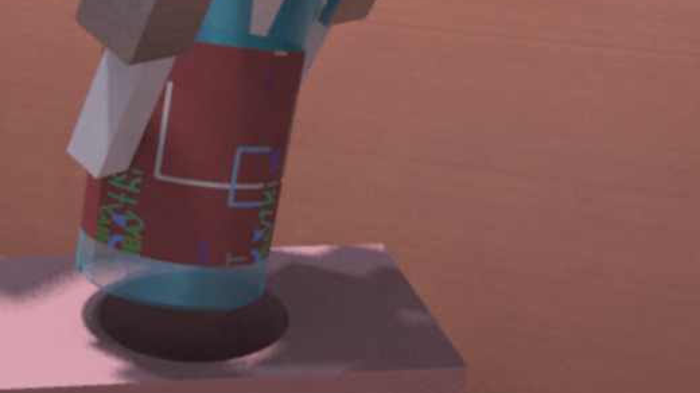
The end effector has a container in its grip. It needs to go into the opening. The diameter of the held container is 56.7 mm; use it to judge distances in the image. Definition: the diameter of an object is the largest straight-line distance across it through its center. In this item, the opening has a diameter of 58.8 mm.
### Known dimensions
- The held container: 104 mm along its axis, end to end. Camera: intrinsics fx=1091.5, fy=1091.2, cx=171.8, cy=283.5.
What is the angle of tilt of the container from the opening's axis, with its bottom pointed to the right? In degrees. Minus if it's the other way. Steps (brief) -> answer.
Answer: Bottom at (169, 280)
50 mm back along its center line: (194, 116)
If it were straight, that would be at (171, 120)
The difference has a component of 22.0 px to the right
At about 3.52 px/mm, that's 22.0 / 3.52 = 6.2 mm
Its back end leans asin(6.2 / 50) = 7° that way, so its bottom points to the left
Answer: -7
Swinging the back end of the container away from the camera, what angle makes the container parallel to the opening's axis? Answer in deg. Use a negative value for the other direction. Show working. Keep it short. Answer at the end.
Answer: If it were straight, the container would be seen about 64° from end-on
It's seen about 73° from end-on
Its back end leans 73 - 64 = 9° further from the camera, so its bottom points nearer to the camera
Answer: -9
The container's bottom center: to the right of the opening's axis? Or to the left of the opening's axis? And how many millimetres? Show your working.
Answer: Bottom at (169, 280), opening at (193, 313)
Gap along the axis ≈ 11.9 mm
Pushed straight in, it lands at (168, 314)
Its miss has a component of 25.1 px to the left
Scale that way ≈ 3.26 px/mm
Offset = 25.1 / 3.26 = 7.7 mm
Answer: left, 7.7 mm
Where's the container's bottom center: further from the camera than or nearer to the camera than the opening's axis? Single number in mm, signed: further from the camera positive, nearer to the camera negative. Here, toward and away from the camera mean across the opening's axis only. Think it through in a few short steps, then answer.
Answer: Bottom at (169, 280), opening at (193, 313)
Gap along the axis ≈ 11.9 mm
Pushed straight in, it lands at (168, 314)
Its miss has a component of 1.8 px nearer to the camera
Scale that way ≈ 1.54 px/mm
Offset = 1.8 / 1.54 = 1.2 mm
Answer: -1.2
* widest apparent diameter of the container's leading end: 174 px
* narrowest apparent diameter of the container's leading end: 52 px
